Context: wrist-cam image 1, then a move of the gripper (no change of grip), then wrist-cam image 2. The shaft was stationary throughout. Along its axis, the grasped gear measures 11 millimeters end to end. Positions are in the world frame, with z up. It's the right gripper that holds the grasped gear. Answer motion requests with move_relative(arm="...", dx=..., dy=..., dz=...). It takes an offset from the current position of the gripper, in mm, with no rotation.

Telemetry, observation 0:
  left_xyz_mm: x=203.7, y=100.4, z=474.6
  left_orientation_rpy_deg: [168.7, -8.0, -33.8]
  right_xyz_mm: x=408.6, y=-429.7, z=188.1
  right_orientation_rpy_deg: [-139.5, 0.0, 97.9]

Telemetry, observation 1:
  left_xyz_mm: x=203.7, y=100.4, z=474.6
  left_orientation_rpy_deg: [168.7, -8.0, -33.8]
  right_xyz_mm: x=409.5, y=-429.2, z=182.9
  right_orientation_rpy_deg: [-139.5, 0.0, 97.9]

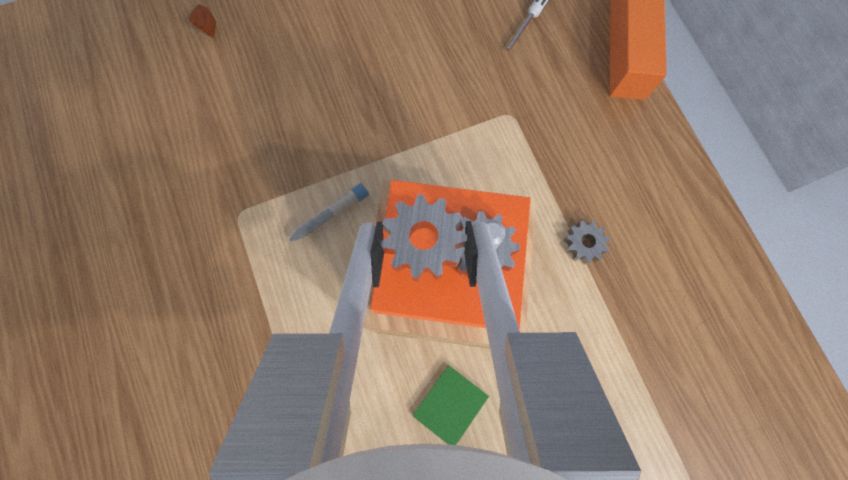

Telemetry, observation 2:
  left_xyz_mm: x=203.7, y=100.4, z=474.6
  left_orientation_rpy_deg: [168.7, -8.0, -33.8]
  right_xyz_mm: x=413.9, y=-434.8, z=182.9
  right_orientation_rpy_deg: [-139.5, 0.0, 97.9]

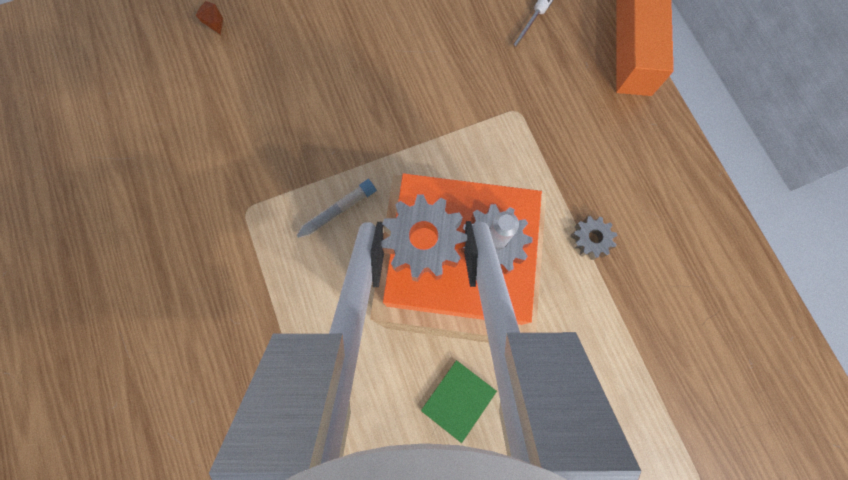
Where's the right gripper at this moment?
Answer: x=413.9, y=-434.8, z=182.9
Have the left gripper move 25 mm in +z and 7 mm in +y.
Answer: move_relative(arm="left", dx=0.0, dy=7.0, dz=25.0)
